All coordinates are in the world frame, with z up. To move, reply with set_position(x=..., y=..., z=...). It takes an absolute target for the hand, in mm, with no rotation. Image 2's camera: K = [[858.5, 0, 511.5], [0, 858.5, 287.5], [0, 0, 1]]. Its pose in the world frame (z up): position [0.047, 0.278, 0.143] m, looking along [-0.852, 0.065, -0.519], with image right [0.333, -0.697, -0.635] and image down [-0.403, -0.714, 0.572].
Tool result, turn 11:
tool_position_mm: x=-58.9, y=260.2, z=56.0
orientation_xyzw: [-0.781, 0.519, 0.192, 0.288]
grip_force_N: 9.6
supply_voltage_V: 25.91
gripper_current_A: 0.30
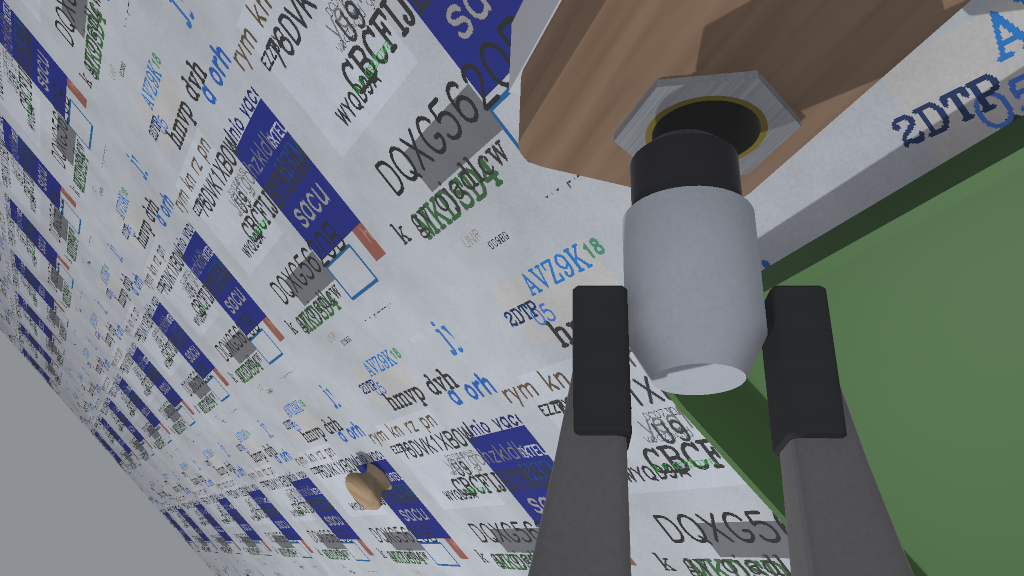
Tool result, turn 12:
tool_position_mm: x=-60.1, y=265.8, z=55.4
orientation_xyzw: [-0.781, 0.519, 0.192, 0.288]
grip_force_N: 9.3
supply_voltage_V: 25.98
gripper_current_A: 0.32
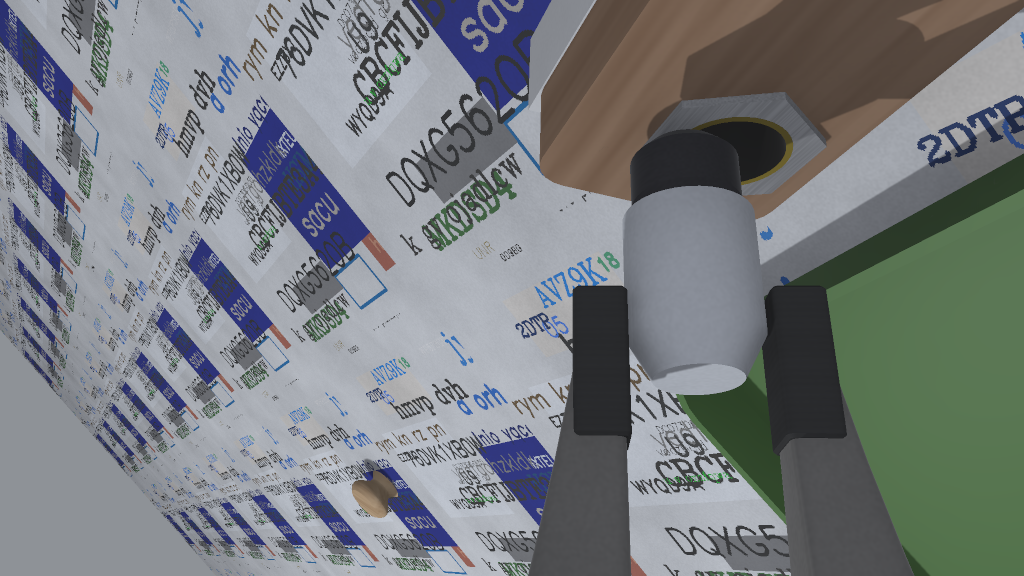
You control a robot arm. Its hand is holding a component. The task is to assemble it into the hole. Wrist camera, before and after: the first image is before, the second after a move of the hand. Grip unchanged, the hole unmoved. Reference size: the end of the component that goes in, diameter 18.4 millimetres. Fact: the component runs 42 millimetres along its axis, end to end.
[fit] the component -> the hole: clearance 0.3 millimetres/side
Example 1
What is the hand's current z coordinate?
55.4
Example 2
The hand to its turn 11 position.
set_position(x=-58.9, y=260.2, z=56.0)
